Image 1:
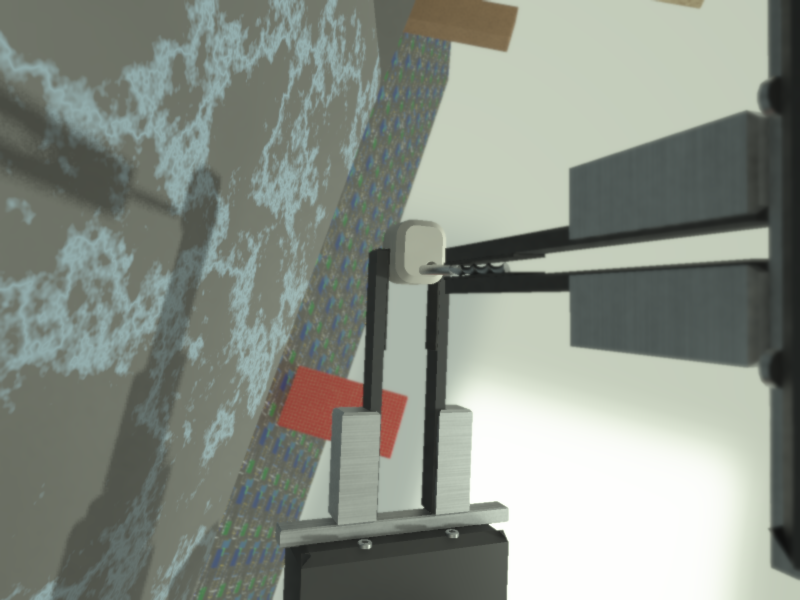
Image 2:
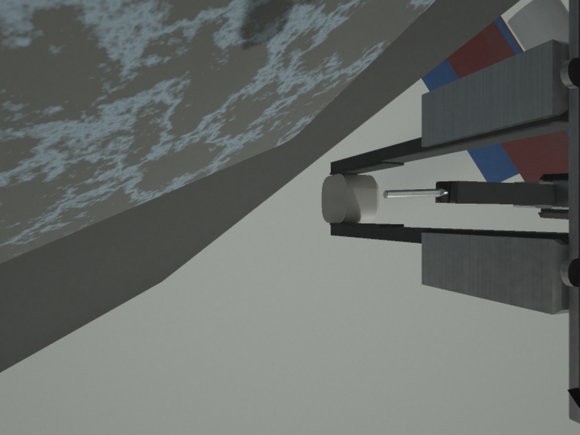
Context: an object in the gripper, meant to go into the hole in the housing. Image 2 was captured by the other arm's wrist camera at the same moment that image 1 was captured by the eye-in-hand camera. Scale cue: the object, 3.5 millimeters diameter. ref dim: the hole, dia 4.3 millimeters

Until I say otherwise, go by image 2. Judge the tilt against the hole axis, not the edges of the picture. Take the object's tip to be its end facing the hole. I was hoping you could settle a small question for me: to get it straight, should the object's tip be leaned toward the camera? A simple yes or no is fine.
Yes
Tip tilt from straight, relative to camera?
2° away from the camera.
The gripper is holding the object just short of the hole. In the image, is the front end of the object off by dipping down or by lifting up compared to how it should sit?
down
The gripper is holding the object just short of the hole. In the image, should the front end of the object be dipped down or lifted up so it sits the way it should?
up
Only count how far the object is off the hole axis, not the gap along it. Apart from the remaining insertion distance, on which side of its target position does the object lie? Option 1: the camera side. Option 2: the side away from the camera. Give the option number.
1
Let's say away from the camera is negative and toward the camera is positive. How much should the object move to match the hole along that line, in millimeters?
-1.3 mm
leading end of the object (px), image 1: (423, 270)
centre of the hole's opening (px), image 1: (431, 267)
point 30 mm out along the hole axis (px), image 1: (472, 262)
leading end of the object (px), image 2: (384, 194)
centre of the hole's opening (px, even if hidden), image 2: (374, 207)
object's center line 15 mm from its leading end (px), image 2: (416, 193)
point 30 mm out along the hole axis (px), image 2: (433, 207)
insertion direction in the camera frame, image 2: [-0.94, 0.00, -0.35]
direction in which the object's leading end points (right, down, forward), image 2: [-0.95, 0.05, -0.30]
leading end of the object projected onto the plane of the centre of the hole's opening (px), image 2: (376, 194)
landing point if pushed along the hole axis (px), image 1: (418, 270)
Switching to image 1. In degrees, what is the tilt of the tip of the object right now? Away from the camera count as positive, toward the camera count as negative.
+3°
